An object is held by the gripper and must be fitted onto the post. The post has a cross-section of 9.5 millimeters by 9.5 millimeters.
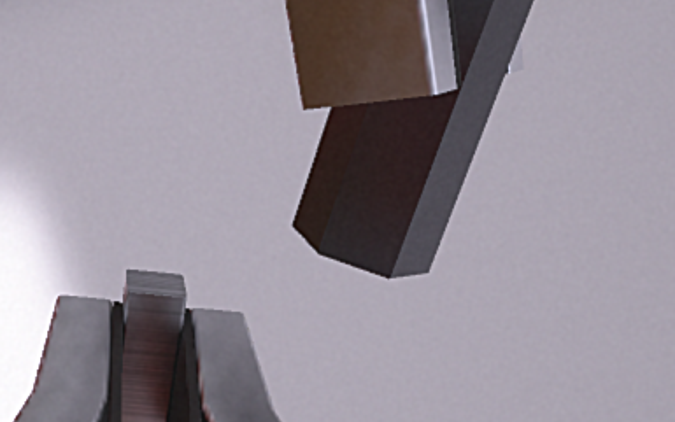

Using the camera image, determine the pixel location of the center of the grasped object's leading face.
(358, 250)

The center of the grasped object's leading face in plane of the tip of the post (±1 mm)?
no

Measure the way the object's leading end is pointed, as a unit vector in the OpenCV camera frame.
[-0.25, 0.92, 0.30]

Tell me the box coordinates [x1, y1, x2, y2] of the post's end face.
[126, 268, 187, 297]

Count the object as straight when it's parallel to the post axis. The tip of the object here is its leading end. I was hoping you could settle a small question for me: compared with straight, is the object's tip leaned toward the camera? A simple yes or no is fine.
Yes

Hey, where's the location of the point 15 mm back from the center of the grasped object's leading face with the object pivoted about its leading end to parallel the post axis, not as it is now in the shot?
(376, 160)

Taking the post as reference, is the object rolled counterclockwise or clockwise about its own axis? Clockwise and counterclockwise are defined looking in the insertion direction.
clockwise

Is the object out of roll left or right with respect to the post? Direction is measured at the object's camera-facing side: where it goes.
left

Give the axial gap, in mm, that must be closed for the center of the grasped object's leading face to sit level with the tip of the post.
8.8 mm

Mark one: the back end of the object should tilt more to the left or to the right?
left

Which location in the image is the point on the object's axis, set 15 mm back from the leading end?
(389, 163)

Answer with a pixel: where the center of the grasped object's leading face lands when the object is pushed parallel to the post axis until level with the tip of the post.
(348, 300)

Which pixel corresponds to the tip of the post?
(155, 282)

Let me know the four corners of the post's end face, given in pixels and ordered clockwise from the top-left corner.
(126, 268), (182, 274), (187, 297), (127, 291)

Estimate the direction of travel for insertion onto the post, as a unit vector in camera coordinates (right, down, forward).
[-0.11, 0.94, 0.31]

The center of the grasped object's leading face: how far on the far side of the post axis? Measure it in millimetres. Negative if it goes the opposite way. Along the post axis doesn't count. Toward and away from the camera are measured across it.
7.0

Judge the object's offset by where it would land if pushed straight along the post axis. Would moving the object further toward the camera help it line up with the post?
Yes
